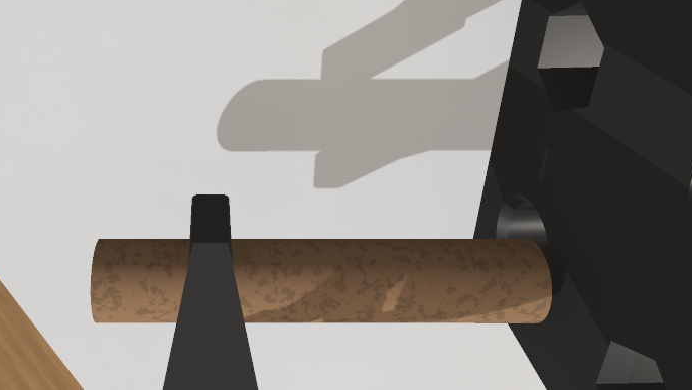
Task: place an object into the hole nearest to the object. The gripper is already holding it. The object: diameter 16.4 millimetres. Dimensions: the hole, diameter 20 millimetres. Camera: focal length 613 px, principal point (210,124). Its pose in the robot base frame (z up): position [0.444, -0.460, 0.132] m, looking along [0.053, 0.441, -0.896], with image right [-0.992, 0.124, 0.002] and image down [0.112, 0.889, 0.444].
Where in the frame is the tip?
(529,280)
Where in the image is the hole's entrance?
(520,249)
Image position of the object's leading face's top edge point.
(524,238)
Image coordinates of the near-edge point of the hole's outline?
(544,247)
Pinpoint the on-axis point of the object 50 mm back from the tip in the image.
(279,280)
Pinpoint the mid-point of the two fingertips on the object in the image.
(210,269)
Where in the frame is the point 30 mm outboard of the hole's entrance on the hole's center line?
(384,251)
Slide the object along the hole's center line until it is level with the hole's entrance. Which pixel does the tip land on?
(551,279)
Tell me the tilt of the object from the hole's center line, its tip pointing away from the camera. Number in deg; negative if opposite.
0.7
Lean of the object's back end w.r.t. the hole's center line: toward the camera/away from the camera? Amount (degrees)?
toward, 0.7°
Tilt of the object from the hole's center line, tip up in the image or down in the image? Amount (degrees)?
down, 1.2°
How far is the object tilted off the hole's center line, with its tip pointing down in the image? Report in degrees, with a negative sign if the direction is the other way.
1.2
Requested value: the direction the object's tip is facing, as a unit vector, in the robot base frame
[-0.99, 0.12, 0.00]
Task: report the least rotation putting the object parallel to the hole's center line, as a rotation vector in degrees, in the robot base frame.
[0, 0, 1]
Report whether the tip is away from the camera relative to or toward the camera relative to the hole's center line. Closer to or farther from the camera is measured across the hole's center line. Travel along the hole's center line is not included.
toward
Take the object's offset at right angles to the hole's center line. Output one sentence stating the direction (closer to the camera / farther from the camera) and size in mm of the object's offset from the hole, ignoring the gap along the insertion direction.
The object is 11 mm closer to the camera.
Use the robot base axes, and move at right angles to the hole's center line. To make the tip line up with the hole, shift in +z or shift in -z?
-z
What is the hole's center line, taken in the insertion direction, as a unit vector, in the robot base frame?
[-1.00, 0.10, 0.00]
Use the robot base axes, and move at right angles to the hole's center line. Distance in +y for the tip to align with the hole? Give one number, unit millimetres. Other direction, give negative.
2
